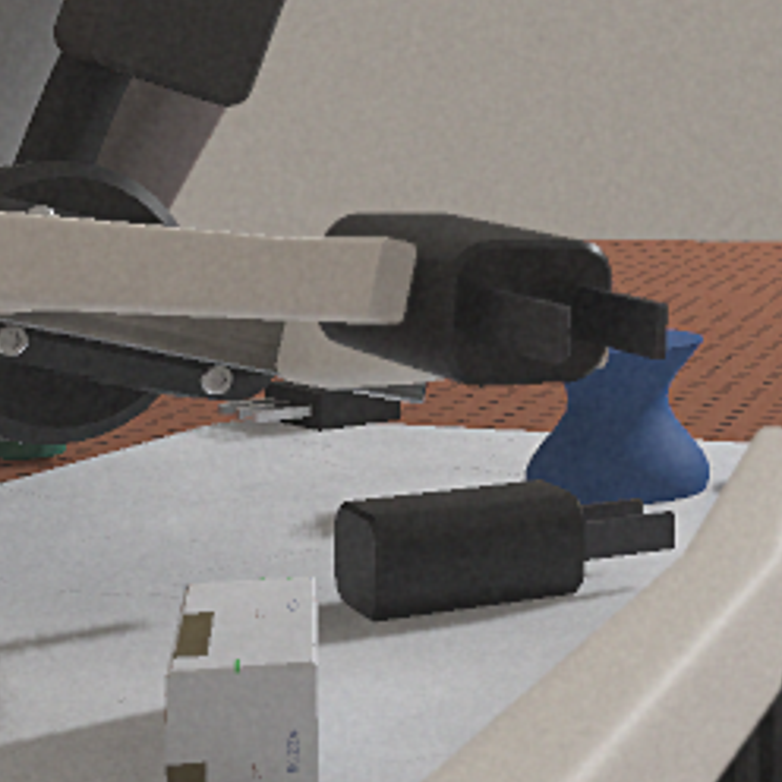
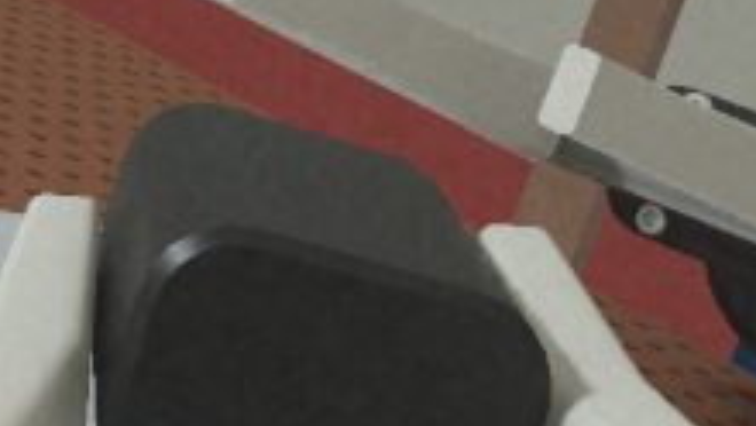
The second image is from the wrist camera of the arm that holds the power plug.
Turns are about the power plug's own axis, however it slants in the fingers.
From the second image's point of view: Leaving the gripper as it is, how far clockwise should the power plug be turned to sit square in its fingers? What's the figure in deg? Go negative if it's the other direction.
-13

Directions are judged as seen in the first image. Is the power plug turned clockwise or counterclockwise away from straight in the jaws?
Counterclockwise
